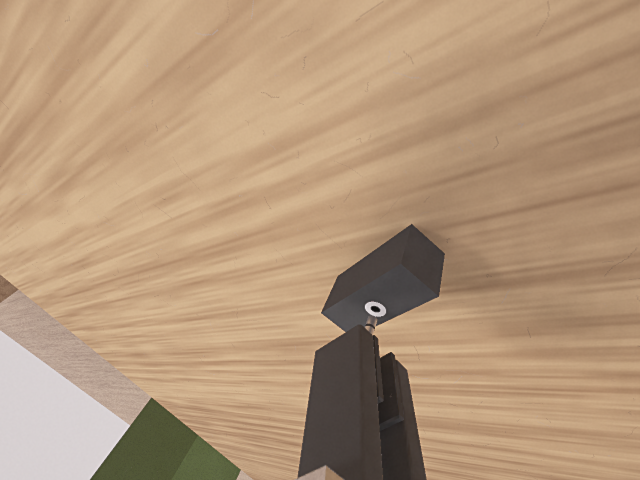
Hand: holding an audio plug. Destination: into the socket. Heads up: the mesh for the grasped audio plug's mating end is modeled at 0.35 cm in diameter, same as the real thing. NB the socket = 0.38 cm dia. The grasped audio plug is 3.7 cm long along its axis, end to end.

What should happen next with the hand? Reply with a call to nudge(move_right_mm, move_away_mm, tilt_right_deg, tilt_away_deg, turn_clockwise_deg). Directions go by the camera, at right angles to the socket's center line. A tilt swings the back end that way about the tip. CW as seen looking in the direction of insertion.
nudge(0.0, 0.0, 0, 0, 0)
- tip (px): [372, 317]
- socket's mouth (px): [375, 309]
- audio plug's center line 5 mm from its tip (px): [369, 328]
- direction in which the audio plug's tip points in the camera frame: [0.34, -0.61, 0.72]
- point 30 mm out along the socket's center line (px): [352, 382]
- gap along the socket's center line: 4.1 mm
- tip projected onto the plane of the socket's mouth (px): [375, 309]
